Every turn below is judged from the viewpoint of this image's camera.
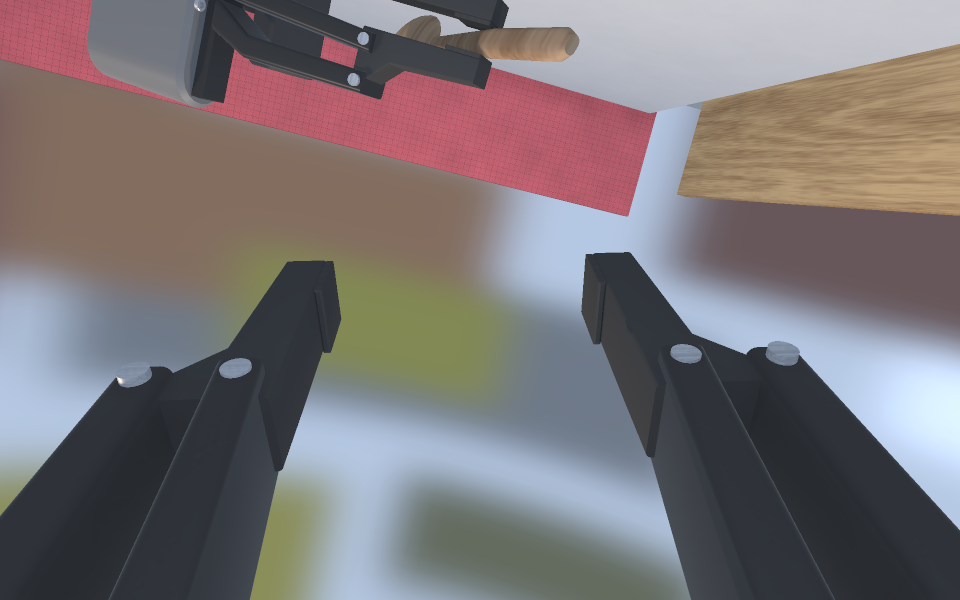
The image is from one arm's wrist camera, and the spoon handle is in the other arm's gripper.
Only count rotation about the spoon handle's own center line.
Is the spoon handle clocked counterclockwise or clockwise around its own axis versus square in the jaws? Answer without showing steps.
Clockwise
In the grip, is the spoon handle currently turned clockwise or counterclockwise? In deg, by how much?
Clockwise, 18°
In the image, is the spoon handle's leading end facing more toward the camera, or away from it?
Toward
